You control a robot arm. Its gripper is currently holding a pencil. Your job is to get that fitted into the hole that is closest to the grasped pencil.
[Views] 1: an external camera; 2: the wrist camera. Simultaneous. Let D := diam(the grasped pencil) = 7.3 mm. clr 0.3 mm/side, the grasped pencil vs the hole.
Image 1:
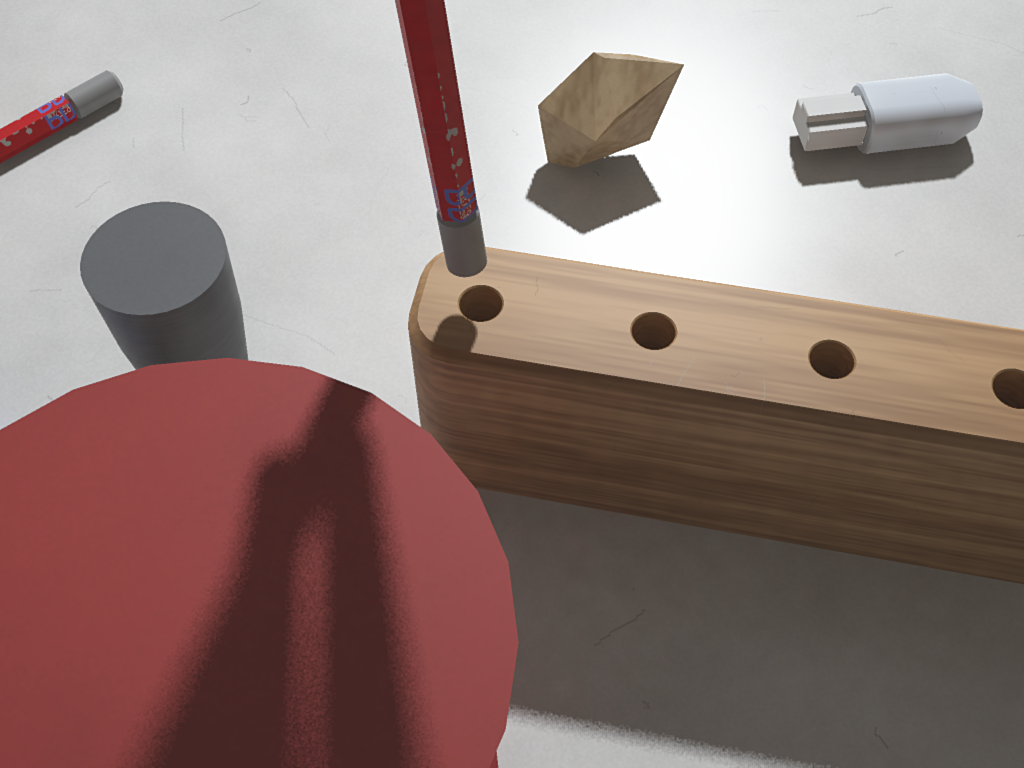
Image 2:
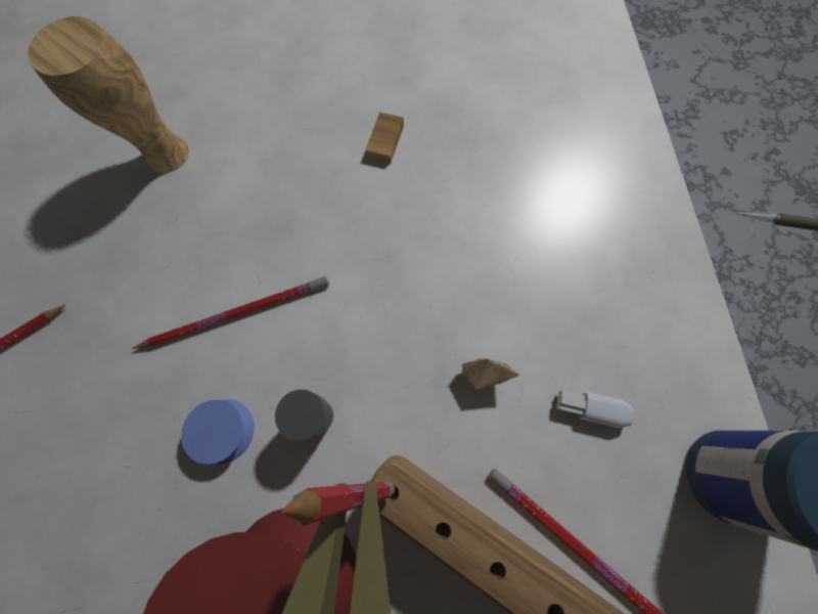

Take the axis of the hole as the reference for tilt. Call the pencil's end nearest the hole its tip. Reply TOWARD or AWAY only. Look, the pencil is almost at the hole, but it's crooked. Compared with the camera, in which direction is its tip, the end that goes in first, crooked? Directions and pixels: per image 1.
TOWARD
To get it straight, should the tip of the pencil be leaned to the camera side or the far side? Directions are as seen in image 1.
Lean it 4.9° to the far side.
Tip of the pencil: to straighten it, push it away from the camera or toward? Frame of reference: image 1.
Away
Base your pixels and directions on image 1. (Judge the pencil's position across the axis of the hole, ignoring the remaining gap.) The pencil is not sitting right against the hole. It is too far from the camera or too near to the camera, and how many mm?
Too far from the camera, by 2.3 mm.
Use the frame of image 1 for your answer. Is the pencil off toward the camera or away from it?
away
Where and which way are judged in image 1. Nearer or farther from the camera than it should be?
farther
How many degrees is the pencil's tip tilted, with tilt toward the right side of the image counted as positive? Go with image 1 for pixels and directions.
5.1°
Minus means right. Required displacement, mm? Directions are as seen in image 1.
-2.1 mm
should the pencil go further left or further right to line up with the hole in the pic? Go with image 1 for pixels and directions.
further right
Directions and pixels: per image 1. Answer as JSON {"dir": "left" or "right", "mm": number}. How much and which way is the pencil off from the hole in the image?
{"dir": "left", "mm": 2.1}
